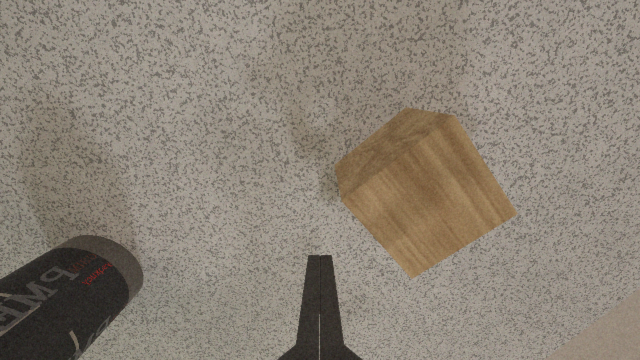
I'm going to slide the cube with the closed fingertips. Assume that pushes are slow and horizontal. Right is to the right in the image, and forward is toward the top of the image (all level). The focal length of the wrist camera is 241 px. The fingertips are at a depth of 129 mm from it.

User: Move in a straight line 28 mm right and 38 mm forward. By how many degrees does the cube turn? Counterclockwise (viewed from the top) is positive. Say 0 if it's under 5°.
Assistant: -18

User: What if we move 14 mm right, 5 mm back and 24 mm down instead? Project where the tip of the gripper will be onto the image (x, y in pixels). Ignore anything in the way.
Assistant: (341, 245)
